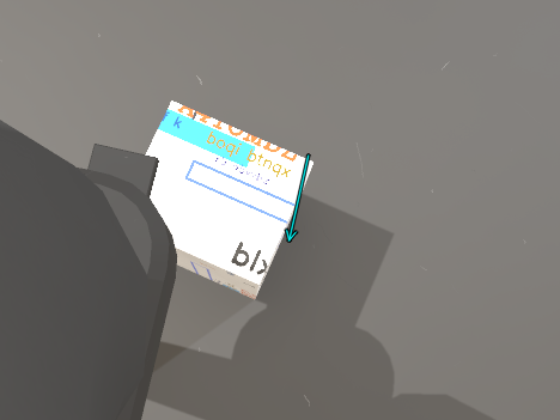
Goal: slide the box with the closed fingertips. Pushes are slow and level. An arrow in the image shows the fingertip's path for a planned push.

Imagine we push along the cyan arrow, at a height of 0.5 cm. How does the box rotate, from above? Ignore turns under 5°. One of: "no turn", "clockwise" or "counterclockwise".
clockwise
